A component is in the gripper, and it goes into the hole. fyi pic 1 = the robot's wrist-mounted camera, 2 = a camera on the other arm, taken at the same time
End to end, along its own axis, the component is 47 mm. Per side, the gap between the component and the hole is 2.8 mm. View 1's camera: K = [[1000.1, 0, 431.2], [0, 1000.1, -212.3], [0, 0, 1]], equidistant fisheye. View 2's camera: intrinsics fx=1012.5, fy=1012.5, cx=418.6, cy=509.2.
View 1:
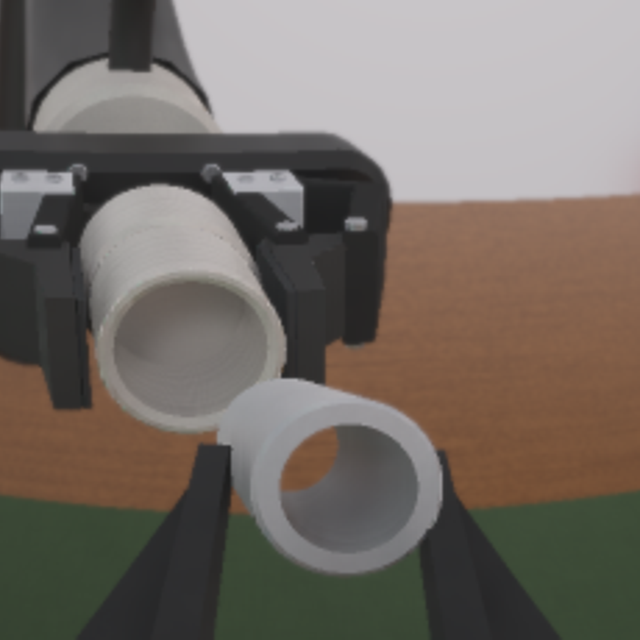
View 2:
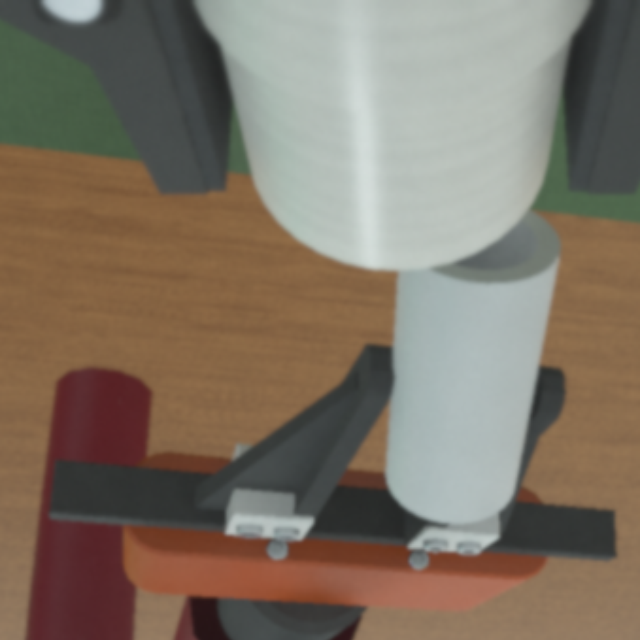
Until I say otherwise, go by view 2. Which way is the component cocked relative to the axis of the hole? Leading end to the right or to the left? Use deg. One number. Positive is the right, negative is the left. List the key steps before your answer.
Leading end at [480, 237]
30 mm back along its center line: [460, 402]
If it were straight, that would be at [470, 344]
The difference has a component of 9.3 px to the left
At about 6.11 px/mm, that's 9.3 / 6.11 = 1.5 mm
Its tail end leans asin(1.5 / 30) = 3° that way, so its leading end points to the right
So: 3

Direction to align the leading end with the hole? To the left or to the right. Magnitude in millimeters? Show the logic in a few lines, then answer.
Leading end at [480, 237], hole at [398, 143]
Gap along the axis ≈ 25.6 mm
Pushed straight in, it lands at [493, 106]
Its miss has a component of 93.2 px to the right
Scale that way ≈ 8.74 px/mm
Offset = 93.2 / 8.74 = 10.7 mm
So: Left, 10.7 mm

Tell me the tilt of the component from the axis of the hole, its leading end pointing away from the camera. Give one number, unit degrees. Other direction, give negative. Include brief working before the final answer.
Leading end at [480, 237]
30 mm back along its center line: [460, 402]
If it were straight, that would be at [470, 344]
The difference has a component of 66.0 px nearer to the camera
At about 5.46 px/mm, that's 66.0 / 5.46 = 12.1 mm
Its tail end leans asin(12.1 / 30) = 24° that way, so its leading end points further from the camera
So: 24

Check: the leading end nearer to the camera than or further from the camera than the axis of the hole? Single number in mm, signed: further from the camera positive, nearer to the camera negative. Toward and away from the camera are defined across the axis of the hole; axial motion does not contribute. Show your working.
View 2: leading end at [480, 237], hole at [398, 143]
View 1: leading end at [287, 444], hole at [192, 354]
Let g be the gap along the axis, d the offset away from view 2's camera, and s the offset to the right in view 2
s ≈ 10.7 mm
In view 2 it looks 12.5 mm out along the axis: 0.64 g - 0.77 d + 0.05 s = 12.5
In view 1 it looks 18.6 mm out along the axis: 0.45 g + 0.87 d + 0.21 s = 18.6
Solving: g = 25.5 mm, d = 5.6 mm
So: 5.6
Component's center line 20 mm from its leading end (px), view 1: [308, 460]
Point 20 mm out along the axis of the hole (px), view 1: [211, 406]
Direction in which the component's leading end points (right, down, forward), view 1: [-0.28, 0.50, 0.82]
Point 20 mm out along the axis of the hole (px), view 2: [401, 246]
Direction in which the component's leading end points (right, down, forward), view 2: [0.07, -0.69, -0.72]
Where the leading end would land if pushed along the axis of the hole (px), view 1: [253, 376]

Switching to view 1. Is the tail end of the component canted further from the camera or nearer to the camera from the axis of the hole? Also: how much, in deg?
Nearer, 24°
